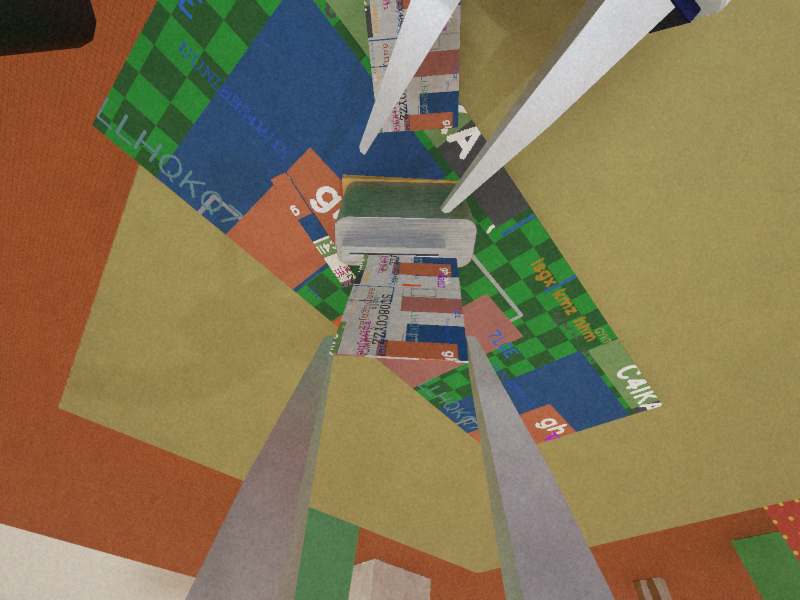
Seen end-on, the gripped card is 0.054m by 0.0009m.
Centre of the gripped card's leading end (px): (410,256)
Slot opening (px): (393,254)
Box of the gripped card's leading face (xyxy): [366, 254, 454, 259]
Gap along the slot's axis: 8.8 mm
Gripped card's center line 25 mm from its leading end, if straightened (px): (411,281)
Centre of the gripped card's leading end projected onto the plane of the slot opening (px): (409,249)
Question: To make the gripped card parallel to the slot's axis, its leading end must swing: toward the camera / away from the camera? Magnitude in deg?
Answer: 4.8° toward
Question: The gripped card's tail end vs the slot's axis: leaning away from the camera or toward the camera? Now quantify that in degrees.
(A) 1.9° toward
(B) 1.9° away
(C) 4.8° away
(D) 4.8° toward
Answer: D
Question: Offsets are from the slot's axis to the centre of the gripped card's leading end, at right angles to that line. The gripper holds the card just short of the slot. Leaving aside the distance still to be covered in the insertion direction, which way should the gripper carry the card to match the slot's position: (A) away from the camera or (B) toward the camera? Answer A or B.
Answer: A
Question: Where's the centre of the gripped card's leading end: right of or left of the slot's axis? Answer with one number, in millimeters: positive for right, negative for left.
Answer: 9.7
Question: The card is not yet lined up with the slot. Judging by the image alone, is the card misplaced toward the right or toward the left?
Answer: Toward the right
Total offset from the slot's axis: 10.4 mm
